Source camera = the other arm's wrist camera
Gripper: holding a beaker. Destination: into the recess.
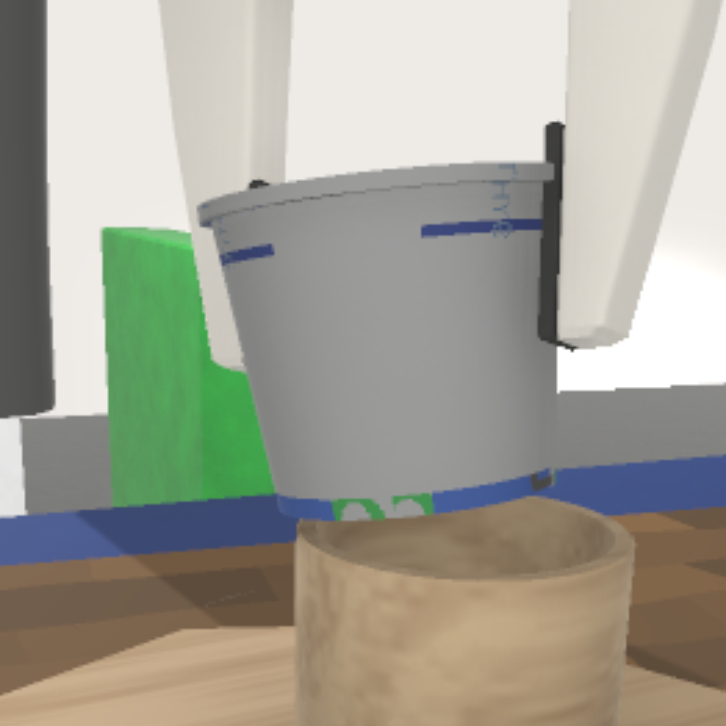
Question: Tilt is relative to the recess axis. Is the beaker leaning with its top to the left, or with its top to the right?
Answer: Top to the left
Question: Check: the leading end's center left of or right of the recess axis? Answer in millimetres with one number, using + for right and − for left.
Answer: -6.8
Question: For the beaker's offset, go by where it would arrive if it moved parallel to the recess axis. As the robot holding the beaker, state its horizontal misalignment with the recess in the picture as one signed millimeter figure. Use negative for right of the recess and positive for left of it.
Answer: +6.8 mm
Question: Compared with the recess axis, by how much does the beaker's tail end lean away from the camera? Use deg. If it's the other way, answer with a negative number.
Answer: 6
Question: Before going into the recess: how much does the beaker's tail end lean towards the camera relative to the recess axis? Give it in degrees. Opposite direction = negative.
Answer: -6
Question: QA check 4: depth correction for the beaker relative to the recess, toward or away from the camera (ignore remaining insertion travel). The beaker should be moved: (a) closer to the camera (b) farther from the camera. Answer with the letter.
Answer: a
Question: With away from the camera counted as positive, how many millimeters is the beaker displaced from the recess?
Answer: 2.2 mm
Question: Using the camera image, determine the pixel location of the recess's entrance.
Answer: [465, 528]
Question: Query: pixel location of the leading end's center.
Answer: [417, 493]
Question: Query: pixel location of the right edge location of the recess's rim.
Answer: [614, 535]
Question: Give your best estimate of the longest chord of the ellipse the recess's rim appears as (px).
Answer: 298
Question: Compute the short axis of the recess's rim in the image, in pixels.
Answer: 82
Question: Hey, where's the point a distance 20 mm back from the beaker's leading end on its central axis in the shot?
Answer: [401, 346]
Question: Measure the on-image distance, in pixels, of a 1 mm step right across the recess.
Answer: 7.3
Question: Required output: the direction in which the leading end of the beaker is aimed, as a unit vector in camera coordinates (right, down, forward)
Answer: [0.10, 0.97, 0.20]
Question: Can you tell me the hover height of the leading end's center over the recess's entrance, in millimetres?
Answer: 4.1
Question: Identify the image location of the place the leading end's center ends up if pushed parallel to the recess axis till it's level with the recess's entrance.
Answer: [416, 522]
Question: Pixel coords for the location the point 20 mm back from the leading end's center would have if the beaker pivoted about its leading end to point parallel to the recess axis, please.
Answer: [423, 347]
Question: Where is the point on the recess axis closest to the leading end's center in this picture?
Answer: [466, 499]
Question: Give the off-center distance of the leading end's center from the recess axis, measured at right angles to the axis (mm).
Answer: 7.1
